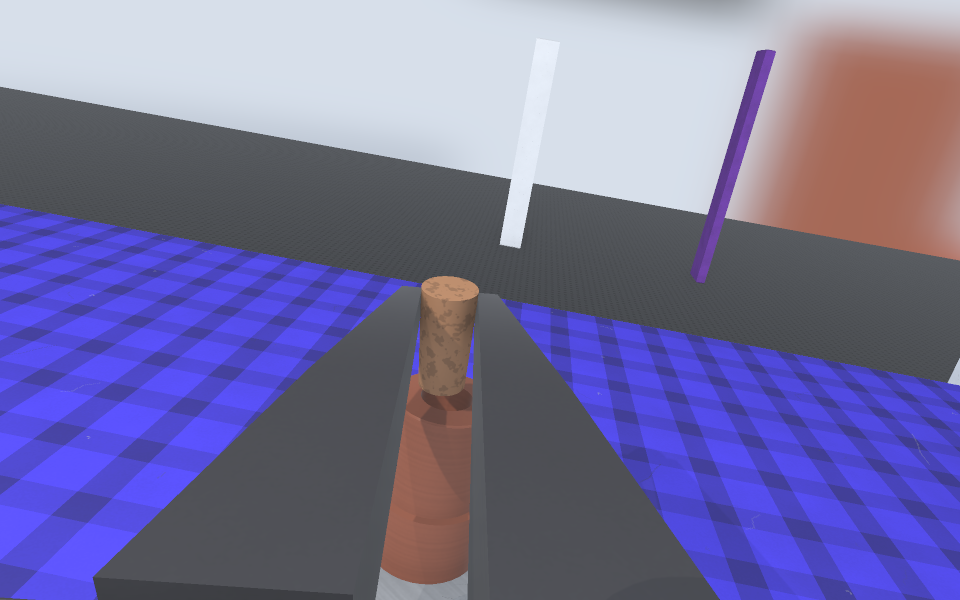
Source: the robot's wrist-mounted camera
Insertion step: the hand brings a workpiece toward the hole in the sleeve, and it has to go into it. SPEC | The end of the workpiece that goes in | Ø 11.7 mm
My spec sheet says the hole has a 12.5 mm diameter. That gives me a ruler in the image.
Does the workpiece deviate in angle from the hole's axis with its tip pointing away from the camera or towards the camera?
away

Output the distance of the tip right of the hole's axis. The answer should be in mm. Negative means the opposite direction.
-1.8

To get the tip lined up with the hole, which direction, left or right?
right

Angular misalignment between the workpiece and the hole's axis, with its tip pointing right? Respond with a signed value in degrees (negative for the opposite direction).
3

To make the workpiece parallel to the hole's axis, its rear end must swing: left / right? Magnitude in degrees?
3 degrees right

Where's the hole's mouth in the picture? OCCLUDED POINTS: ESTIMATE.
[447, 396]

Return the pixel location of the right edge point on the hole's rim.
[473, 400]

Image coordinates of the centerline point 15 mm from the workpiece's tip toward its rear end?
[446, 326]

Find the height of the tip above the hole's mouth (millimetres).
4.1

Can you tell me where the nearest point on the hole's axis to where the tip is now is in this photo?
[449, 381]

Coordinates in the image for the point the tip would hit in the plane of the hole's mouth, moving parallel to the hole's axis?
[439, 397]
